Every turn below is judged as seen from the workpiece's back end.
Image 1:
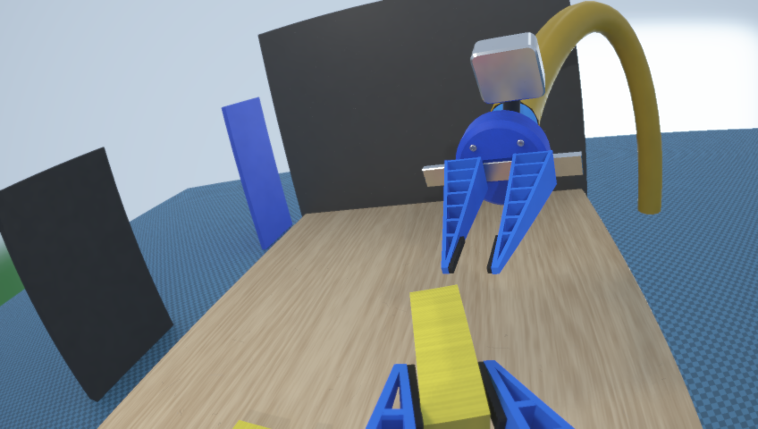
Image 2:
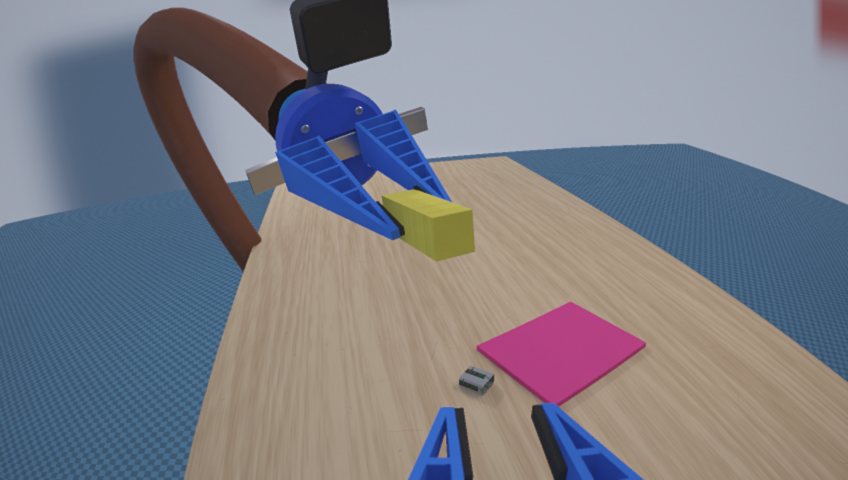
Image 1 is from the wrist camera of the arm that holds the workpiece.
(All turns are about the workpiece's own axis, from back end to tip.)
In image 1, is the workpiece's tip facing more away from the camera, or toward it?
away
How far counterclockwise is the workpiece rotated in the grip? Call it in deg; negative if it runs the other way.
11
